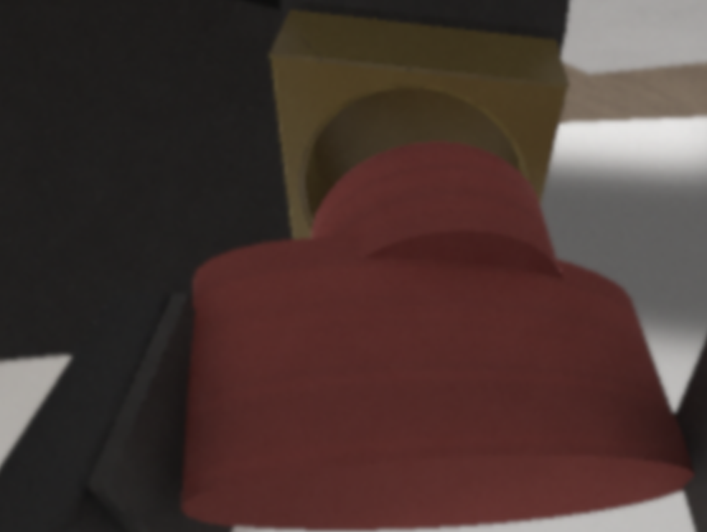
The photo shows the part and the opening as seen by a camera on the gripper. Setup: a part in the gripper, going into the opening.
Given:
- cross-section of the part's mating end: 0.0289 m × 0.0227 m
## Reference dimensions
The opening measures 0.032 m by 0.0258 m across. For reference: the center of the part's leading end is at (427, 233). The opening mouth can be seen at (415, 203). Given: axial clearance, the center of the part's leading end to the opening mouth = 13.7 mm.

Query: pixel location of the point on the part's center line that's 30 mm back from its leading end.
(466, 448)
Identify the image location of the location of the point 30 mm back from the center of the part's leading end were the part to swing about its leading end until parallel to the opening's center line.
(420, 419)
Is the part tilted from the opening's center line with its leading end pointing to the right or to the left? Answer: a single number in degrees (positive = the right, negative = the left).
-10
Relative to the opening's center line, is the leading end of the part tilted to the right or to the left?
Left
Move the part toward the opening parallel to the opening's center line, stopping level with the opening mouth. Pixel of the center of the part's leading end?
(429, 176)
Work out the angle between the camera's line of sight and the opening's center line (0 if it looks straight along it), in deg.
32°
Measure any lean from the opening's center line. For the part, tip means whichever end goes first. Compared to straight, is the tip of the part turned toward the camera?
Yes
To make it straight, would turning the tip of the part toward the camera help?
No
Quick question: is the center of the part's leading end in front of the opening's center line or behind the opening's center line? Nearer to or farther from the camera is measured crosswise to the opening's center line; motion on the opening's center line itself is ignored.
In front
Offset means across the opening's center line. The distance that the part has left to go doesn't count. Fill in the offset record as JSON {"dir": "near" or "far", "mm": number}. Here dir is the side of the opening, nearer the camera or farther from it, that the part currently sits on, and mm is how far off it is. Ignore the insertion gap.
{"dir": "near", "mm": 4.3}
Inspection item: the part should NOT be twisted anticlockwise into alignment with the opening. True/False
False
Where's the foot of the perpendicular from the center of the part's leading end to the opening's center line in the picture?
(412, 260)
